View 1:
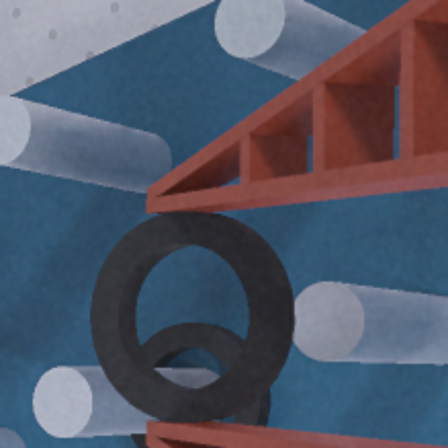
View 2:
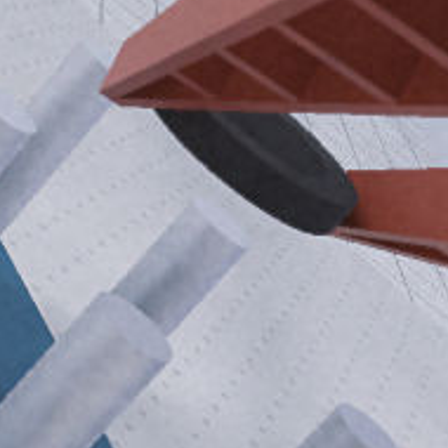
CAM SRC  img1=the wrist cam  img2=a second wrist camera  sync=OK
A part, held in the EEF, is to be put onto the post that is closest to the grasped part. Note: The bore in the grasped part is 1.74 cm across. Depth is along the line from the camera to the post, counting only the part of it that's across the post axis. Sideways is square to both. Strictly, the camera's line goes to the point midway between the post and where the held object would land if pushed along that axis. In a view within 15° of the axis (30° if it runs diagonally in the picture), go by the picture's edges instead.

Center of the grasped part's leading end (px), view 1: (198, 317)
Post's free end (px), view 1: (326, 321)
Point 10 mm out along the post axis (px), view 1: (293, 318)
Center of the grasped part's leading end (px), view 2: (237, 154)
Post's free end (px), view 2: (135, 326)
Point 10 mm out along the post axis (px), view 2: (197, 257)
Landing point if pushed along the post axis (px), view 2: (120, 285)
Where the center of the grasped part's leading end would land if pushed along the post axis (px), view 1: (267, 322)
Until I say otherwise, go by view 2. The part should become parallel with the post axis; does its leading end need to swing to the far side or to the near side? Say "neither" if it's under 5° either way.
neither
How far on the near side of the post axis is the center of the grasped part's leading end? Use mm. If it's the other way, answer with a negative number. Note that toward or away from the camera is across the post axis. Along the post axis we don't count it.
-7
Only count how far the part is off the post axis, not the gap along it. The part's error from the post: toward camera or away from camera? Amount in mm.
Away from camera, 7 mm.
